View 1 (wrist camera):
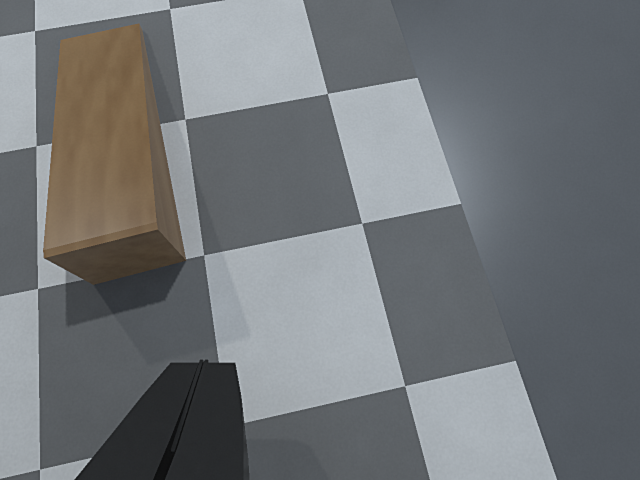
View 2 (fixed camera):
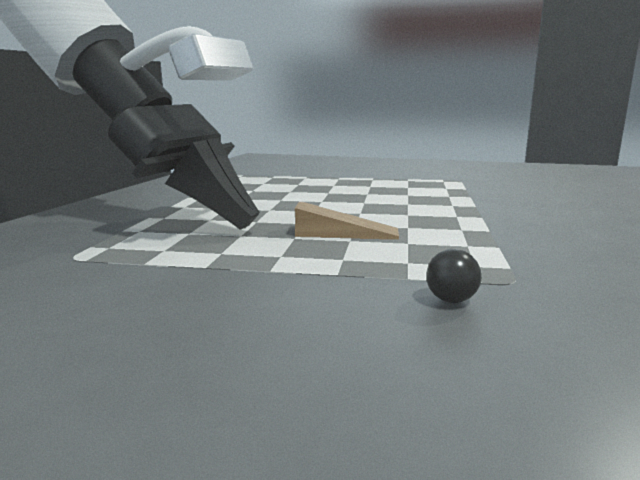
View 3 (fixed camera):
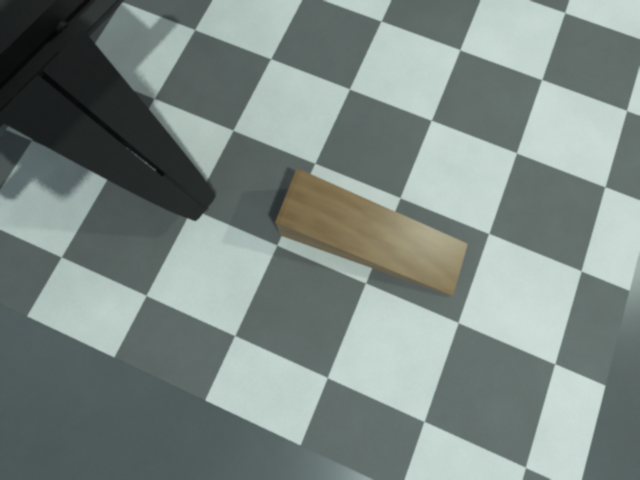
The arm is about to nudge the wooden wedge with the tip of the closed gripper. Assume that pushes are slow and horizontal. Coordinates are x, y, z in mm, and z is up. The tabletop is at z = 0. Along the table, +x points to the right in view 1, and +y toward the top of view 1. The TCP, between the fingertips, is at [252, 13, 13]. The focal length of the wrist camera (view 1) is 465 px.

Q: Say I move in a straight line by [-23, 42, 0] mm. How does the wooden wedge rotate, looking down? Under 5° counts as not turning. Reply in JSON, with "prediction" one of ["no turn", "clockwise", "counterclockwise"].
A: {"prediction": "no turn"}

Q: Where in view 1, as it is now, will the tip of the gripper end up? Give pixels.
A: [135, 220]

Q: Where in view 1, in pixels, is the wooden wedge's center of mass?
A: [113, 161]

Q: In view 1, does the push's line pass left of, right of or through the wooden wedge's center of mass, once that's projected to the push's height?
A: Through it
